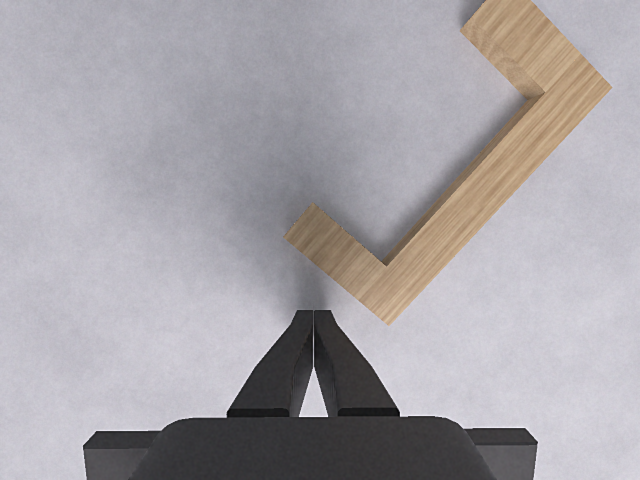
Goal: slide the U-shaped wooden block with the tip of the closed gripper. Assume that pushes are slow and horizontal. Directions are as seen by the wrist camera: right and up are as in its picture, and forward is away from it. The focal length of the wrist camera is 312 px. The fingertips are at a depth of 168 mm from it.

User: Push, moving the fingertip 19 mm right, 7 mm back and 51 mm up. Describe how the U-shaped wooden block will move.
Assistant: It slides, and turns clockwise by about 10° (seen from above).

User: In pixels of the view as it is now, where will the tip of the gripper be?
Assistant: [351, 236]

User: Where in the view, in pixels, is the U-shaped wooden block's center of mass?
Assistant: [453, 179]
